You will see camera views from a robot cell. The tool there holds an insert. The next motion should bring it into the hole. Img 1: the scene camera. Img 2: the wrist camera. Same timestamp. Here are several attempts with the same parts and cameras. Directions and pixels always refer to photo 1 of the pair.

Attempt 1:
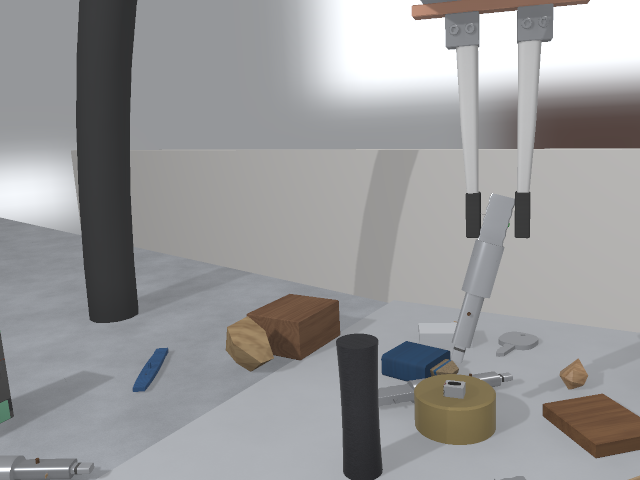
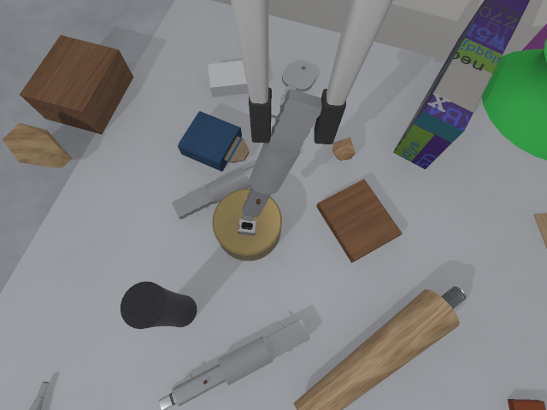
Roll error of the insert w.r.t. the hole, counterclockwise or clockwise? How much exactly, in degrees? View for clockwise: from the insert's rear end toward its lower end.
0°
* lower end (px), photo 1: [456, 361]
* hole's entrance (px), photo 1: [454, 383]
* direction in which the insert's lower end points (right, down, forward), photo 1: [-0.25, 0.96, 0.10]

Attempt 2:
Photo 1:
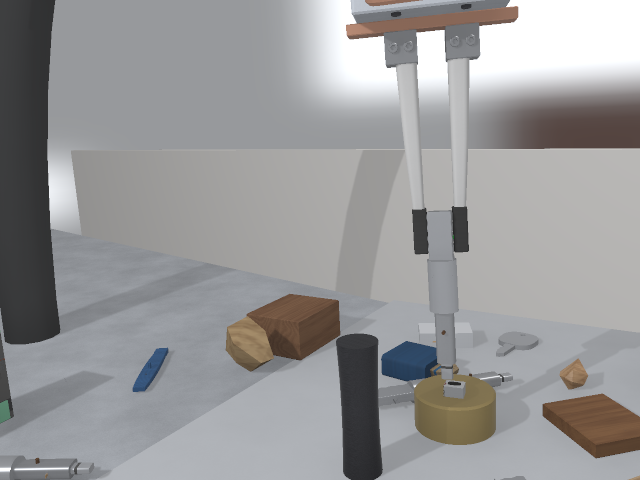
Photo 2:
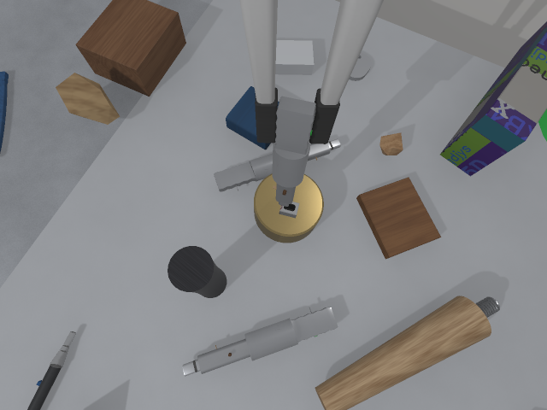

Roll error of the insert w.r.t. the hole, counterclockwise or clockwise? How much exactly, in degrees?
counterclockwise, 1°
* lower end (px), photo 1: [447, 378]
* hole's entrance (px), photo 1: [454, 383]
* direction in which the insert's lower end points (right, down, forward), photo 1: [0.08, 0.99, 0.14]

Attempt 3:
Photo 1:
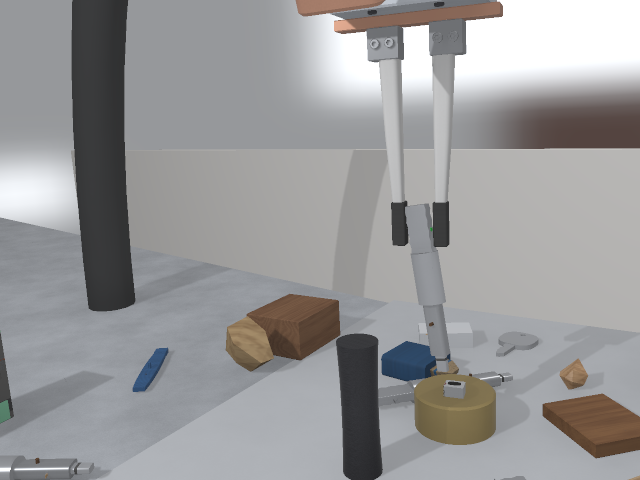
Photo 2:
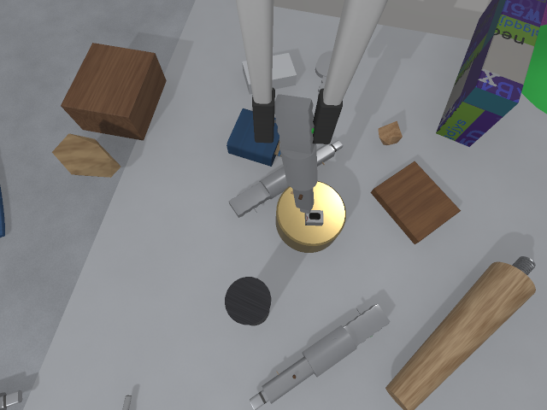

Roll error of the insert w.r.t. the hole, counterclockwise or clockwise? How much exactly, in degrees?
clockwise, 16°
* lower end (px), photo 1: [443, 370]
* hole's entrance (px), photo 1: [454, 383]
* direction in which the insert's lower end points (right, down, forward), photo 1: [0.17, 0.98, 0.07]

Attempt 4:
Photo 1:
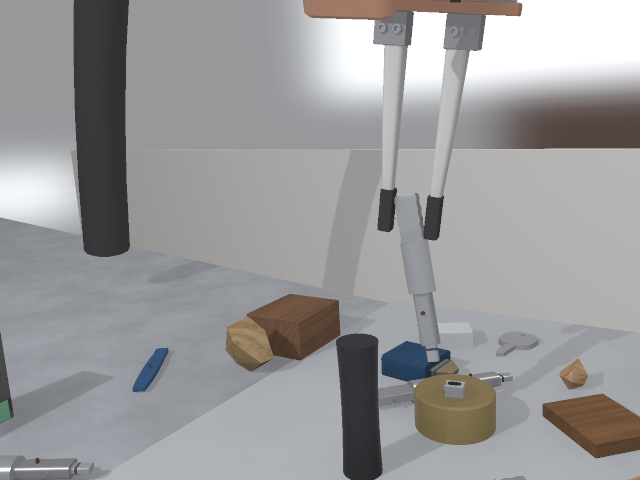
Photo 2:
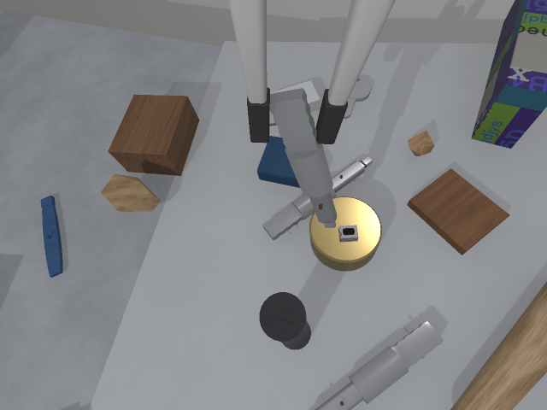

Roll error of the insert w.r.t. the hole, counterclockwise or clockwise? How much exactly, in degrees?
clockwise, 6°
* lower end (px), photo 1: [433, 361]
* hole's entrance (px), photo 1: [454, 383]
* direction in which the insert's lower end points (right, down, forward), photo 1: [0.17, 0.99, 0.01]

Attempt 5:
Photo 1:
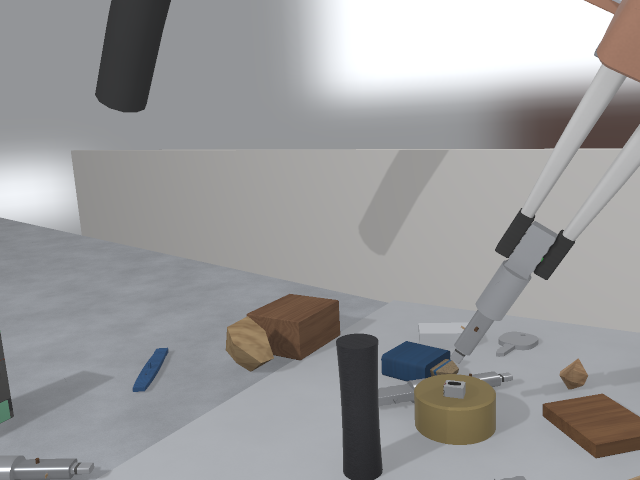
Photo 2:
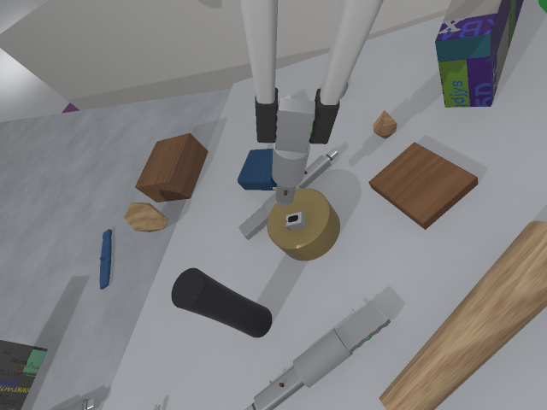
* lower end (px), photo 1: [455, 359]
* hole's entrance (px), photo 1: [454, 383]
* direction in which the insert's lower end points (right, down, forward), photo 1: [-0.34, 0.77, 0.54]

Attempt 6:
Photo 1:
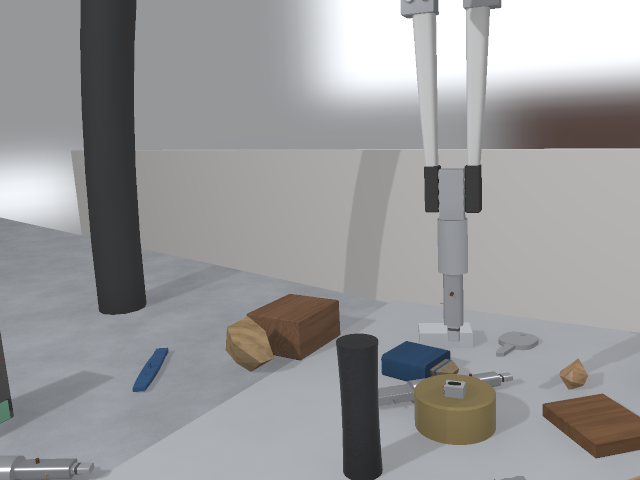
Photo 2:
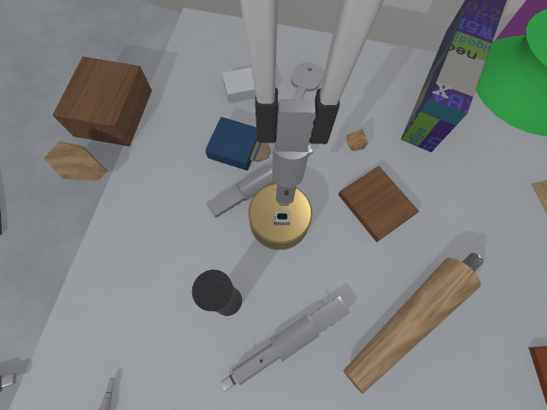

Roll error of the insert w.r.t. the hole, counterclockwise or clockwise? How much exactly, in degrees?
0°
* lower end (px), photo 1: [453, 340]
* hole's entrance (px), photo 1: [454, 383]
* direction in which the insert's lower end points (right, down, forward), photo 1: [0.05, 0.98, 0.19]
